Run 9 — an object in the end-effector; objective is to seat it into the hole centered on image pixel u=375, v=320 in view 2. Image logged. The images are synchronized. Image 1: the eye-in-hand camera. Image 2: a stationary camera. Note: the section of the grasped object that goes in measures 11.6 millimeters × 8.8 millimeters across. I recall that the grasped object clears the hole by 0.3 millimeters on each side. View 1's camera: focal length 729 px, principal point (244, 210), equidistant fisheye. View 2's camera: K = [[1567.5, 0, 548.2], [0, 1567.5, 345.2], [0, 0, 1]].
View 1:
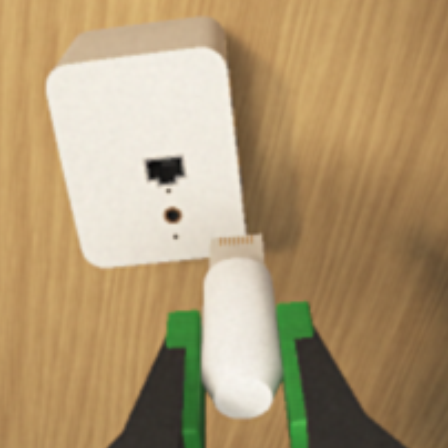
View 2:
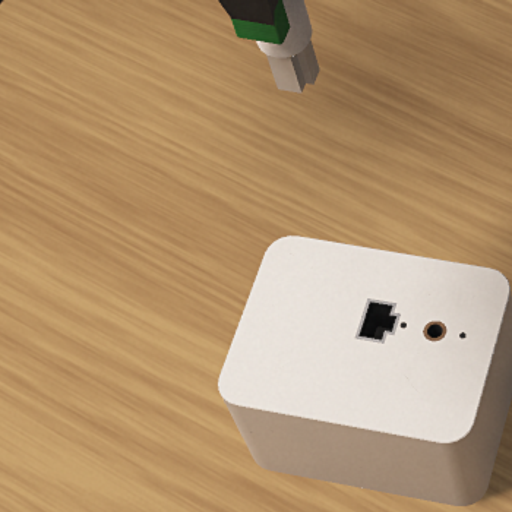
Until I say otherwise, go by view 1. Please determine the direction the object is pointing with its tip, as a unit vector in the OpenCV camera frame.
[-0.03, -0.46, 0.89]

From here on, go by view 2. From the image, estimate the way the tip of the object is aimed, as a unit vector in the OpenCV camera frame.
[0.06, 0.48, 0.87]

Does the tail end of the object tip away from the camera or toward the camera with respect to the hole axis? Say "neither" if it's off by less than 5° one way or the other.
neither

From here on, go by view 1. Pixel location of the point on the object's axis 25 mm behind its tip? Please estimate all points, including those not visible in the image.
(239, 312)

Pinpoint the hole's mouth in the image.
(164, 168)

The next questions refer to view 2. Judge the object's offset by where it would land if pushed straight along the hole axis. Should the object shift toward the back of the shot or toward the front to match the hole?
Toward the front

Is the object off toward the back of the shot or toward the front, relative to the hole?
Toward the back

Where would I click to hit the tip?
(297, 74)

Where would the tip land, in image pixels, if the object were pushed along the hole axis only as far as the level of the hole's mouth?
(349, 246)

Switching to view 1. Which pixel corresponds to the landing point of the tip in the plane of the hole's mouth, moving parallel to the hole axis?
(229, 118)

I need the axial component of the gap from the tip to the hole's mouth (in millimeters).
83 mm

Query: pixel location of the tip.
(236, 248)

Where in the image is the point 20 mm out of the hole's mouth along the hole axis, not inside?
(161, 194)

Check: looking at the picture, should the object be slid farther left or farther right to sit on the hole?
Farther left
